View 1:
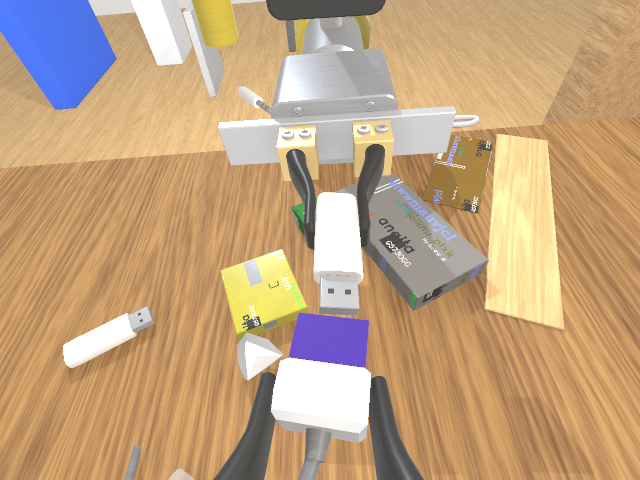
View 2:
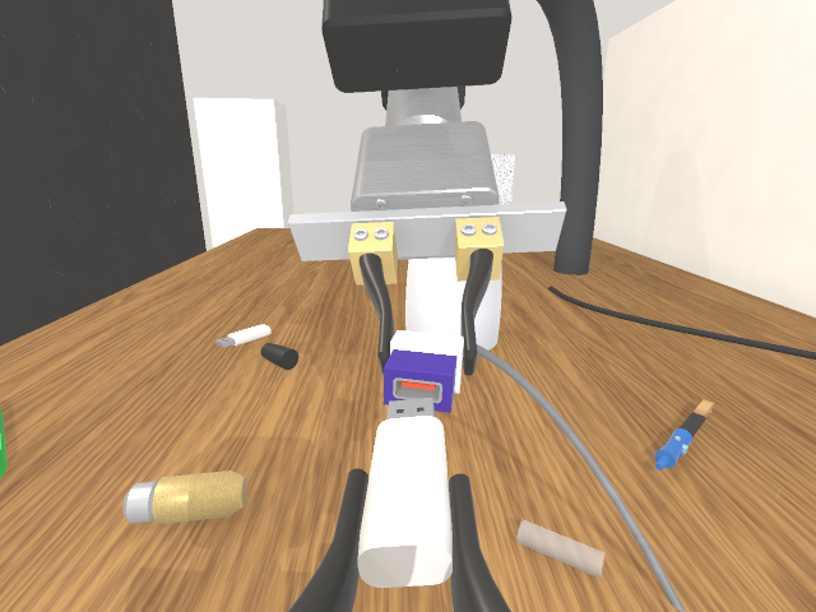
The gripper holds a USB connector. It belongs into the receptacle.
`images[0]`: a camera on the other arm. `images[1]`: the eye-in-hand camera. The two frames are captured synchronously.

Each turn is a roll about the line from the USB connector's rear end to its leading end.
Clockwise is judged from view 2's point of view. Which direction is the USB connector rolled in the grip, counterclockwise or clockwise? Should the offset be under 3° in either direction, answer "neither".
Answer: counterclockwise
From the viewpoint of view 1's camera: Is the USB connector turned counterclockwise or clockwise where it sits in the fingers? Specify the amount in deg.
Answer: clockwise, 9°
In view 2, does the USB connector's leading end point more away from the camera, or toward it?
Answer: away
